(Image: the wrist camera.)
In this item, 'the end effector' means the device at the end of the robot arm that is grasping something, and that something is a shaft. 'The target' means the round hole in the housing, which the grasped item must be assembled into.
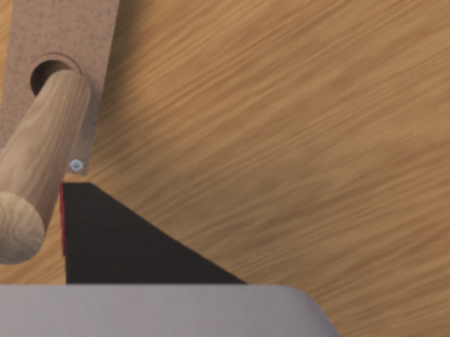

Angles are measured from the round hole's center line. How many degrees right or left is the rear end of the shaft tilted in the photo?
5° left.
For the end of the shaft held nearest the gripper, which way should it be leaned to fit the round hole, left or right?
right
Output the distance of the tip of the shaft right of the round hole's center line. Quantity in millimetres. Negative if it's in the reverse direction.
6.5
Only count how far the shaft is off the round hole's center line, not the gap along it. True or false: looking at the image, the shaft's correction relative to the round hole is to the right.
False
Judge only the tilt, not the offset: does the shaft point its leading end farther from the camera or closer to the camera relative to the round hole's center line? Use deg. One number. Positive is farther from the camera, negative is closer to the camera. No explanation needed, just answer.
-2
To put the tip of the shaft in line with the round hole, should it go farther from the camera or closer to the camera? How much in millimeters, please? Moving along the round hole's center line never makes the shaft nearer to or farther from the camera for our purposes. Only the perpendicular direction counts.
1.3 mm closer
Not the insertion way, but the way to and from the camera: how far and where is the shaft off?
1.3 mm too far from the camera
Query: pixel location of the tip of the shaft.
(67, 92)
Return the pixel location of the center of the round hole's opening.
(53, 82)
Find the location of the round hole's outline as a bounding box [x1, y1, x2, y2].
[30, 59, 77, 105]
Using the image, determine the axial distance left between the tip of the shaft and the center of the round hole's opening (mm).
5.0
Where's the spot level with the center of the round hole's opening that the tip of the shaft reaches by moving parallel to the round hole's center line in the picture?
(67, 88)
